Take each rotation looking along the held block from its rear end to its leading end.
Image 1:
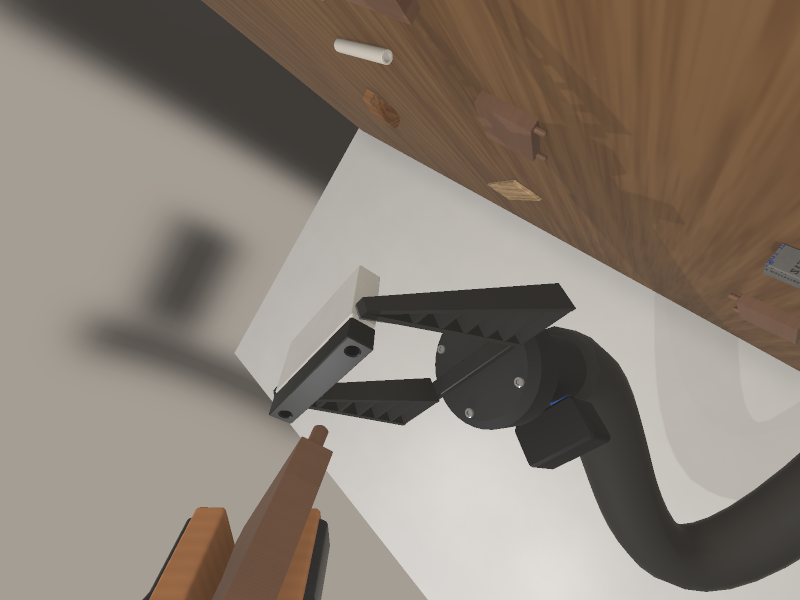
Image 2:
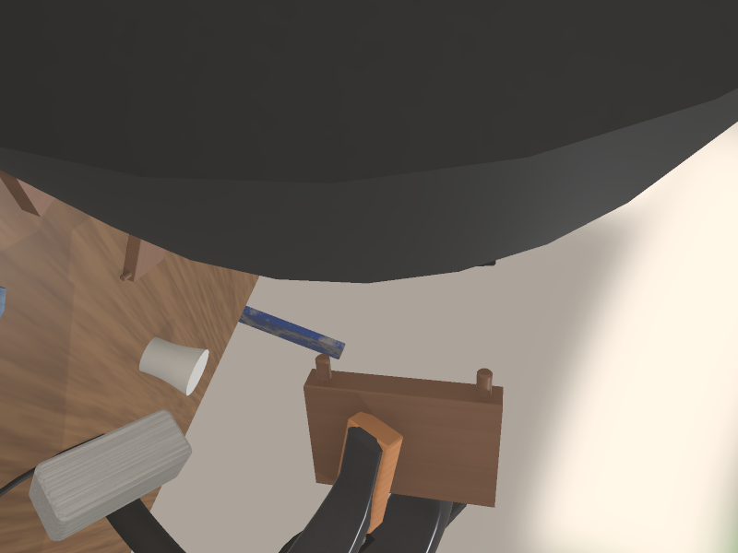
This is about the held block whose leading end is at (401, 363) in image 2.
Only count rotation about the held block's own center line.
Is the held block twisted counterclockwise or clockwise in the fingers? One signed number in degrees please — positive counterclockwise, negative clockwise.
-27
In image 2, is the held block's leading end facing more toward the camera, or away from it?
toward
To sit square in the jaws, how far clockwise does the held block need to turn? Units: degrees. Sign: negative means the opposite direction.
-27
